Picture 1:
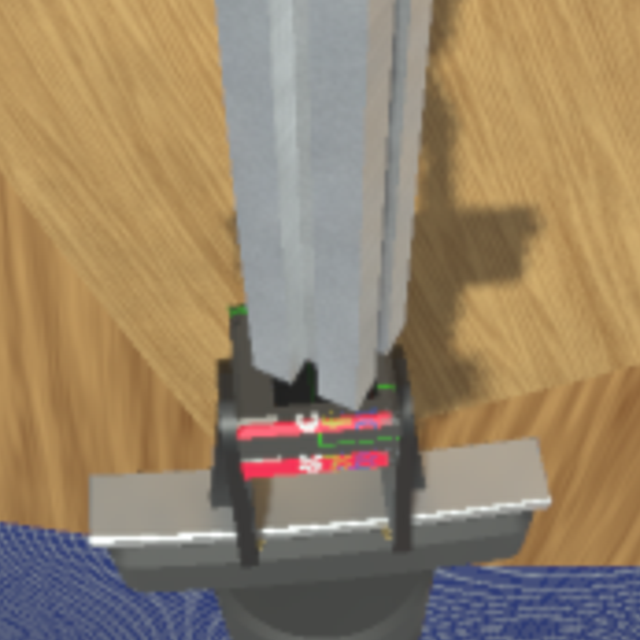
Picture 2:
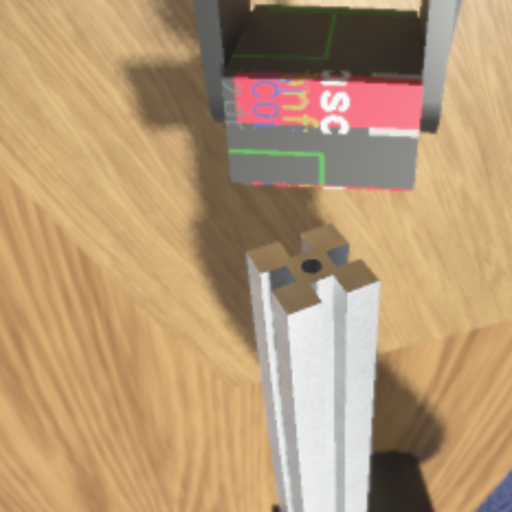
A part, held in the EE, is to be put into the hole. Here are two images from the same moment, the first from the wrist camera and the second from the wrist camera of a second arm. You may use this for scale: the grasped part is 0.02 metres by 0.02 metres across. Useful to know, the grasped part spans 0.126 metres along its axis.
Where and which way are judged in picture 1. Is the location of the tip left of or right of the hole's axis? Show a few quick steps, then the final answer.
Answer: Tip at (330, 345), hole at (321, 357)
Gap along the axis ≈ 23.1 mm
Pushed straight in, it lands at (330, 401)
Its miss has a component of 8.4 px right
Scale that way ≈ 5.1 px/mm
Offset = 8.4 / 5.1 = 1.6 mm
Final answer: Right

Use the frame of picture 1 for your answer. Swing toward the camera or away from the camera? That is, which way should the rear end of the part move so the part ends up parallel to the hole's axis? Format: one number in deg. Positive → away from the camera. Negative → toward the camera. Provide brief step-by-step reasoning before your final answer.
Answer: If it were straight, the part would be seen about 29° from end-on
It's seen about 29° from end-on
Its rear end leans 29 - 29 = 0°
Final answer: 0

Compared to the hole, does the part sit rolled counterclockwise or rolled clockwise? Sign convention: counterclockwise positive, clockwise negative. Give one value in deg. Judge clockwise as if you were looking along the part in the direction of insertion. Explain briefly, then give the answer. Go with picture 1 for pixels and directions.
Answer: Across its tip, its midline runs from (280, 323) to (381, 366)
Matched to the hole, that would run from (274, 349) to (385, 340)
So it's rolled about 32° clockwise
Final answer: -32

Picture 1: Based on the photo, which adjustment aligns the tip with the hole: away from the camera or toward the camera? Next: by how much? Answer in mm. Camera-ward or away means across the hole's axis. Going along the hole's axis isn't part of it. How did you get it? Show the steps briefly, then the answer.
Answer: Picture 1: tip at (330, 345), hole at (321, 357)
Picture 2: tip at (311, 266), hole at (318, 141)
Let g be the gap along the axis, d the offset away from picture 1's camera, and s the offset to the right in picture 1
s ≈ 1.6 mm
In picture 1 it looks 2.2 mm out along the axis: 0.48 g + 0.88 d - 0.01 s = 2.2
In picture 2 it looks 24.8 mm out along the axis: 0.84 g - 0.55 d - 0.01 s = 24.8
Solving: g = 23.0 mm, d = -10.0 mm
Final answer: Away, 10.0 mm

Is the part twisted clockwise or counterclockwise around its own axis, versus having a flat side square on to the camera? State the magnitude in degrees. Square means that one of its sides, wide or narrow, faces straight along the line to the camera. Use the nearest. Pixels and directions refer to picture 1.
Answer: Clockwise, 27°
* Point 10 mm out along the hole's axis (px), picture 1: (320, 333)
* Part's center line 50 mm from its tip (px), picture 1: (328, 179)
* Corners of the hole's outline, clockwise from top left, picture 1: (266, 318), (366, 310), (379, 398), (274, 407)
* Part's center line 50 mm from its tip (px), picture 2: (316, 411)
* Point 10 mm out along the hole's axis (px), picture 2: (319, 183)
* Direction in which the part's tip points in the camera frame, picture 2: [0.05, -0.79, -0.61]
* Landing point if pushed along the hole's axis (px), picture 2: (309, 172)
